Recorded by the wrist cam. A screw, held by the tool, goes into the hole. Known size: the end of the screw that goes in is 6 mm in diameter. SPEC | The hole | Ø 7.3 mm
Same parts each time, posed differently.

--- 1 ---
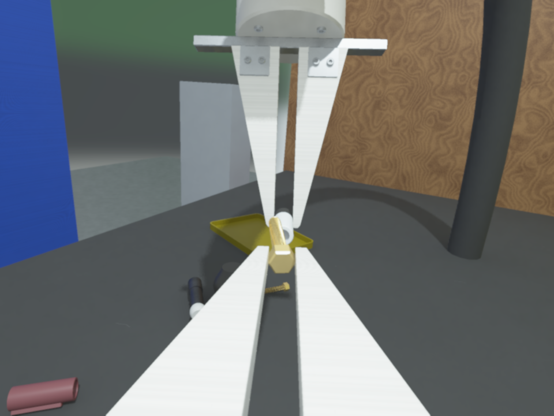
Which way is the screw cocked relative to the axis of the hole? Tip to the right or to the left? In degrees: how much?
Left, 7.3 degrees

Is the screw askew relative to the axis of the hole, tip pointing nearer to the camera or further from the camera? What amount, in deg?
Nearer, 4.9 degrees

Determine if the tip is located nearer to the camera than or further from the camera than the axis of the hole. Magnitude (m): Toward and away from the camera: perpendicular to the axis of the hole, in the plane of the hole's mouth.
Nearer, 0.010 m

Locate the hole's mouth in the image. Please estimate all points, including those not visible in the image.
[282, 235]

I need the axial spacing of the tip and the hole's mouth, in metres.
0.009 m

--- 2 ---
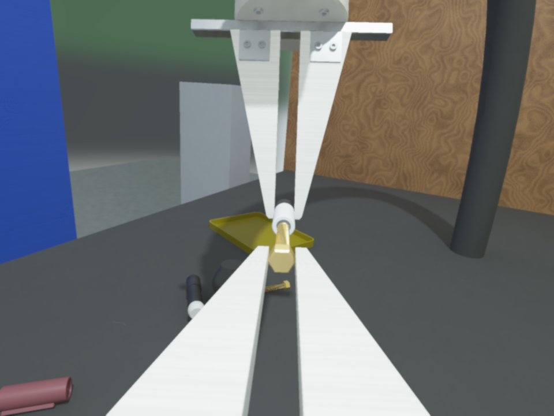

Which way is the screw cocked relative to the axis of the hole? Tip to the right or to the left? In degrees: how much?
0.0 degrees

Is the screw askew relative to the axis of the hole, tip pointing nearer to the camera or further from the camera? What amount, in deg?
0.0 degrees

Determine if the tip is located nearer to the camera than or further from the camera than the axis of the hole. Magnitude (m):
0.000 m

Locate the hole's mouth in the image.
[283, 226]

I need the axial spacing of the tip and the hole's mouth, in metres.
0.002 m

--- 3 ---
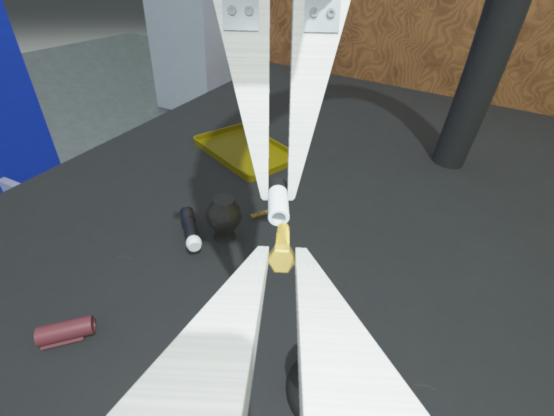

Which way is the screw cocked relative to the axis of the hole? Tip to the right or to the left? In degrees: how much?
Right, 2.2 degrees

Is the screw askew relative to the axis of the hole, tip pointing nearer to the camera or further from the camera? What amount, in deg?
Further, 19.8 degrees

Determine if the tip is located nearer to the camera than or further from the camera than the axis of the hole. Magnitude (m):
Nearer, 0.003 m

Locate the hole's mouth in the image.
[278, 218]

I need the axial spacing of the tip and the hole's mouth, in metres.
0.013 m

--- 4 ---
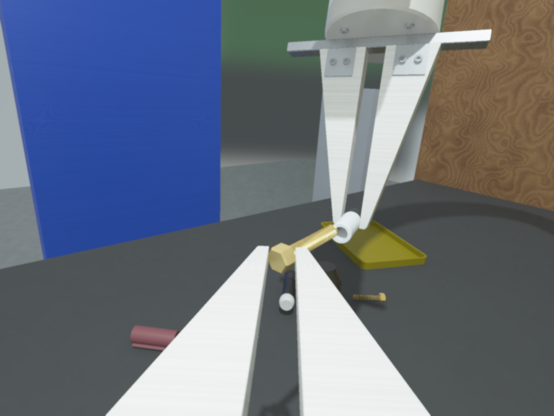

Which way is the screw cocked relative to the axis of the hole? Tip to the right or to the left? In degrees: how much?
Right, 16.9 degrees

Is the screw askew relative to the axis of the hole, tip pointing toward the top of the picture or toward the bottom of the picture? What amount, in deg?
Up, 3.7 degrees

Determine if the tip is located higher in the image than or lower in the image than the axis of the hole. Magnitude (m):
Higher, 0.008 m

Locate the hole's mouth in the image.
[340, 233]

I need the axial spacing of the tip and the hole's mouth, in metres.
0.020 m
